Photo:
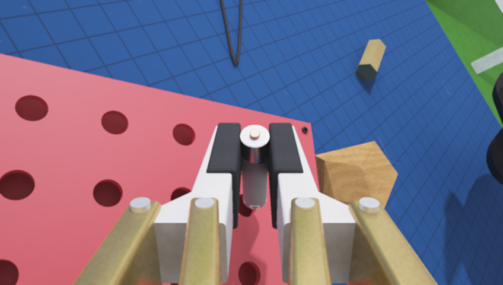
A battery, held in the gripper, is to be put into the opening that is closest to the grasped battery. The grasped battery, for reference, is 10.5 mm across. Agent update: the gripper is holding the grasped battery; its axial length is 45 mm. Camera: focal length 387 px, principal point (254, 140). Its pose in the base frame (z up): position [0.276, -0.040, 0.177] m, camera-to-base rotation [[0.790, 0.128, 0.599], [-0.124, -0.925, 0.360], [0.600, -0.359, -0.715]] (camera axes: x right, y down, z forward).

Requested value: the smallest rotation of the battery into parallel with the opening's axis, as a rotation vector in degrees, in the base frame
[17, 27, 2]
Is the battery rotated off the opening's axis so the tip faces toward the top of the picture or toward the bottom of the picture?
down
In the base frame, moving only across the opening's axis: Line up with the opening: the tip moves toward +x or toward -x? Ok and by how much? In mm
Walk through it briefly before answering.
Move toward the bottom of the picture ≈ 0.6 mm, along [0.39, -0.92, 0.05]
Move away from the viewer ≈ 0.6 mm, along [0.91, 0.39, 0.10]
x: 0.6 × 0.39 + 0.6 × 0.91 = 0.8 mm
=> 0.8 mm +x
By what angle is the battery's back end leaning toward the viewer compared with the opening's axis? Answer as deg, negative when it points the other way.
20
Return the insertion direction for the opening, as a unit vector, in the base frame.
[0.12, -0.01, -0.99]
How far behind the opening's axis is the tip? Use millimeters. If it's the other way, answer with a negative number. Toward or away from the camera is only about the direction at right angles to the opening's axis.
-0.6
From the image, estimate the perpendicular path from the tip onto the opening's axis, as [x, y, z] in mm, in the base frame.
[0.8, -0.3, 0.1]
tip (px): (254, 198)
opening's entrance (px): (245, 205)
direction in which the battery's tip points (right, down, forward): [0.00, 0.62, 0.78]
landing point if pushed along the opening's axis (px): (244, 204)
